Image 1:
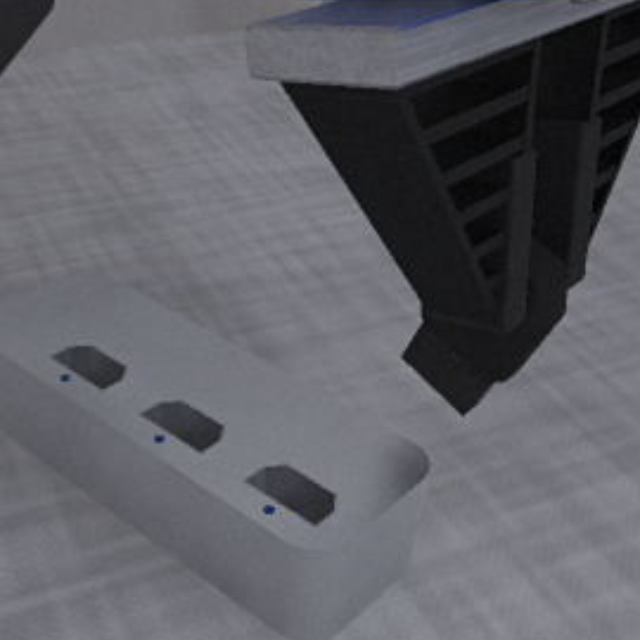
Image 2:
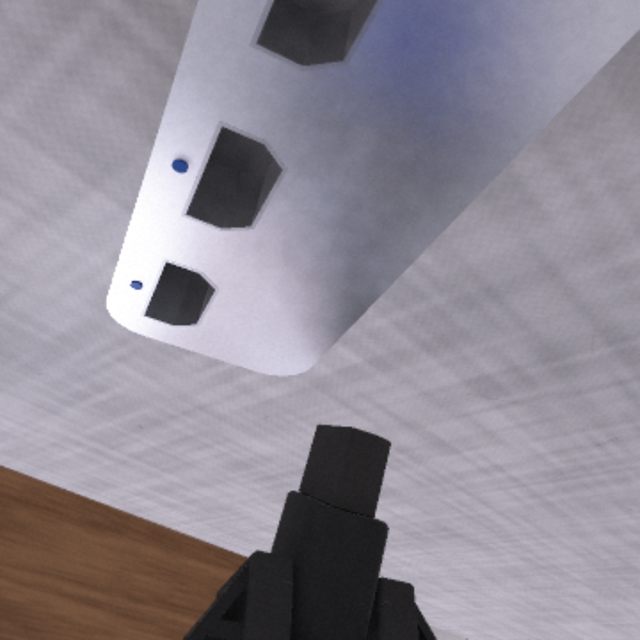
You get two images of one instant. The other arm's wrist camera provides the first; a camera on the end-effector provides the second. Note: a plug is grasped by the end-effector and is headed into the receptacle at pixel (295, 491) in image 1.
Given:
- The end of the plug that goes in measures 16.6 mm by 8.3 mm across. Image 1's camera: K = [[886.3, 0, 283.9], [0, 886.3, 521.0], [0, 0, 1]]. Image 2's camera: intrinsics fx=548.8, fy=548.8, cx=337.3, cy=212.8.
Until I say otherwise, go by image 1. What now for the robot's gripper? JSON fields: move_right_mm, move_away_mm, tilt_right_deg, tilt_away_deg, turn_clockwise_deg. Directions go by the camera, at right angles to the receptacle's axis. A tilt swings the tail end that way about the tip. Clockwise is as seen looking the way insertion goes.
{"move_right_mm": -24.6, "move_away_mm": -26.7, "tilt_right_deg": -17, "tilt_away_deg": 13, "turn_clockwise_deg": 0}
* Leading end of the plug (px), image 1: x=443, y=377
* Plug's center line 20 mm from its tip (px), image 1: x=493, y=307
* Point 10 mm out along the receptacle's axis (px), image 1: x=297, y=448
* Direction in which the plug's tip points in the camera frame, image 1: [-0.28, 0.47, 0.83]
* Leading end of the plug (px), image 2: x=355, y=432
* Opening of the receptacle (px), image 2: x=180, y=299
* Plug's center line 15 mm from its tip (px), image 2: x=330, y=528
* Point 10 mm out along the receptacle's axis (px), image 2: x=160, y=354
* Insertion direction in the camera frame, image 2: [0.10, -0.71, 0.70]
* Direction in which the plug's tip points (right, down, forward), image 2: [0.28, -0.86, 0.42]
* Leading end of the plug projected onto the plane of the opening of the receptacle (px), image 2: x=359, y=379
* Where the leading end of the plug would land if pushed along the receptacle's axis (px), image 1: x=435, y=418
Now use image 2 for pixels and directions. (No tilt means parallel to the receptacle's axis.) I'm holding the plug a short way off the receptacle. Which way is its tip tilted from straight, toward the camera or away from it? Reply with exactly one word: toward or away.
toward
